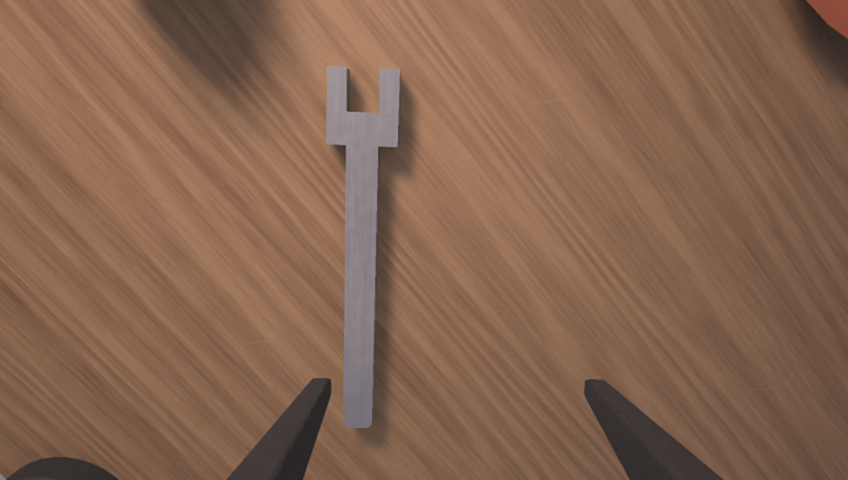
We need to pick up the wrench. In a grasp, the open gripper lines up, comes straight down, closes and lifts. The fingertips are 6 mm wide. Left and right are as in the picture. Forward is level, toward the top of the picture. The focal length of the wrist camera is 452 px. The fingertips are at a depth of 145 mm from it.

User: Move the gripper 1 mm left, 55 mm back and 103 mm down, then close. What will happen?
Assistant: A finger hits the wrench on the way in.

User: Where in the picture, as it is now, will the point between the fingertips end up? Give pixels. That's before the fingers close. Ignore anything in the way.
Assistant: (442, 384)

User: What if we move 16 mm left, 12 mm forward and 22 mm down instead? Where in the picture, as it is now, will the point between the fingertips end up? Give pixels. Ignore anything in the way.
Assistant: (410, 326)

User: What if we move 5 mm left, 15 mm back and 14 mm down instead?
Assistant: (440, 404)

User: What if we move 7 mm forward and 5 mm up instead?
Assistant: (458, 374)

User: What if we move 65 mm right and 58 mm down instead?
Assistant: (594, 321)
